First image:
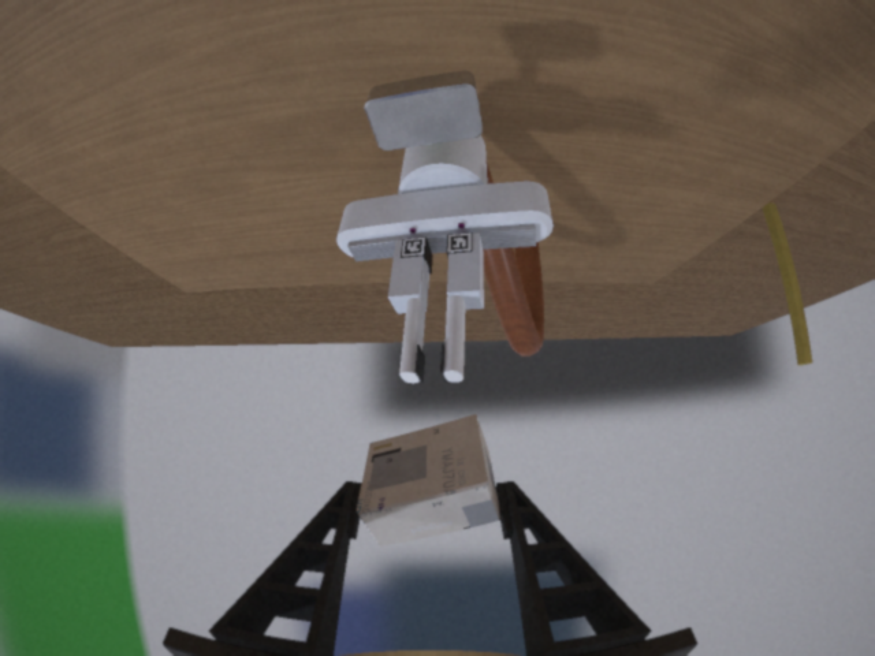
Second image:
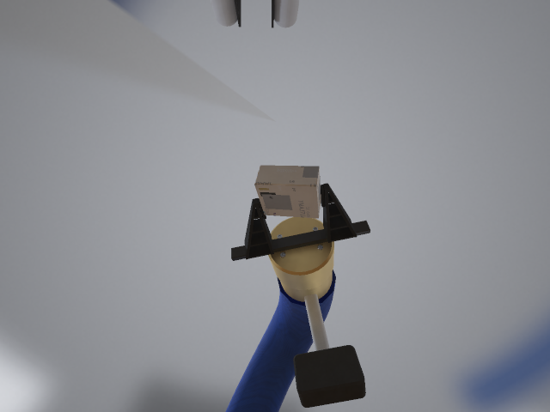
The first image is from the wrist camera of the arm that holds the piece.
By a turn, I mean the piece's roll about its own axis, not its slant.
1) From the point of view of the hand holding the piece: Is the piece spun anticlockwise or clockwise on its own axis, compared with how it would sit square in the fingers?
Anticlockwise
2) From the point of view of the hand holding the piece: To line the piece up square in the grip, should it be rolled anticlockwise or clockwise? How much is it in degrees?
19° clockwise
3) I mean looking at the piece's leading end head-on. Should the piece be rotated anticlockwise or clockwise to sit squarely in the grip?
Anticlockwise
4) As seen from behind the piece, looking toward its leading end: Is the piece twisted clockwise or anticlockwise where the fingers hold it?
Anticlockwise
